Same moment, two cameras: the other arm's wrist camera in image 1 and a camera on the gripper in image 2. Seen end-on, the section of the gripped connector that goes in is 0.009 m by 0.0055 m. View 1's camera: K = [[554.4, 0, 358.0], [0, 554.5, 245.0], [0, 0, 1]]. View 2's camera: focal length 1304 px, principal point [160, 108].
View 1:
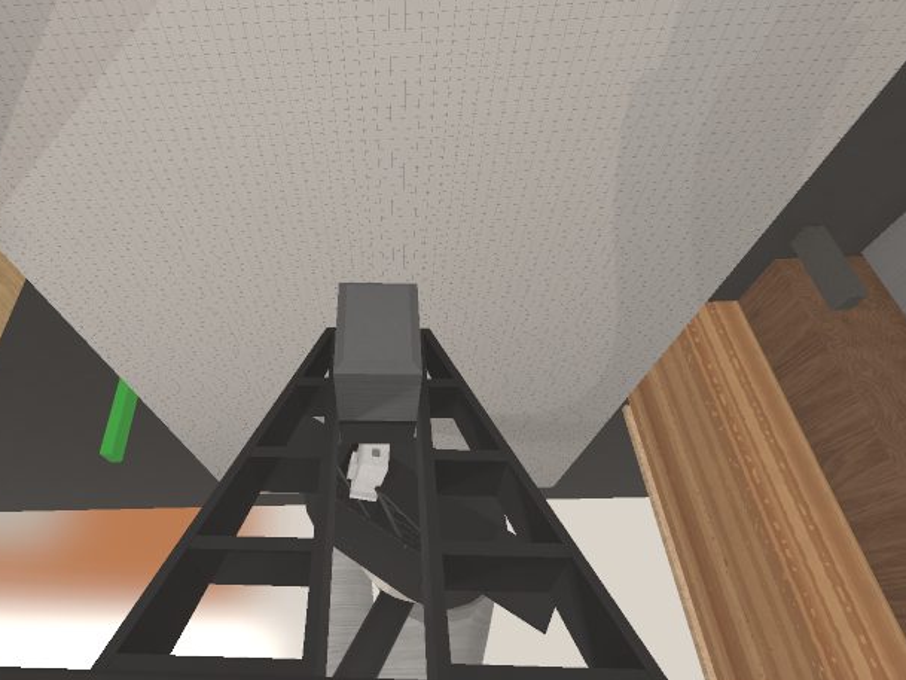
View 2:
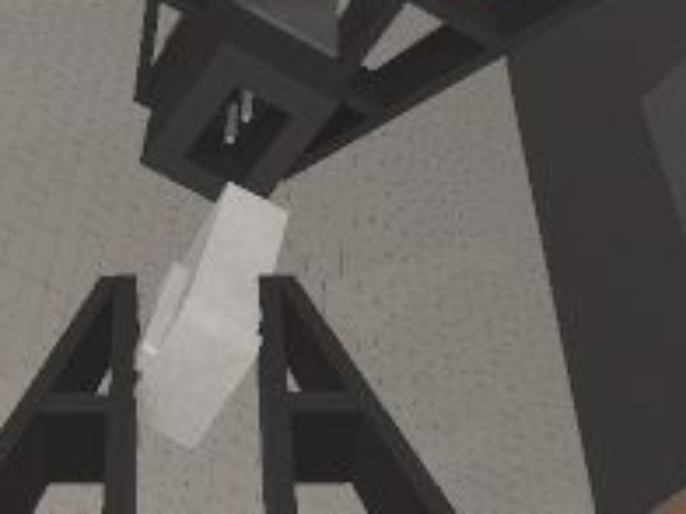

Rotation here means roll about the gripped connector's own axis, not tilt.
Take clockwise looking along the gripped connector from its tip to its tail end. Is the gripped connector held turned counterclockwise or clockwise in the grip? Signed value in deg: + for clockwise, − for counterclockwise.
-26

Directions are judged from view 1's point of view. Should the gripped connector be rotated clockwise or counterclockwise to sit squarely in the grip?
clockwise

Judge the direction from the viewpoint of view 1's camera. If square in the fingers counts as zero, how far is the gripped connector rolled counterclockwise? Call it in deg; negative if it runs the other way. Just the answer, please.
+26

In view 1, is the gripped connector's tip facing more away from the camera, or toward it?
toward
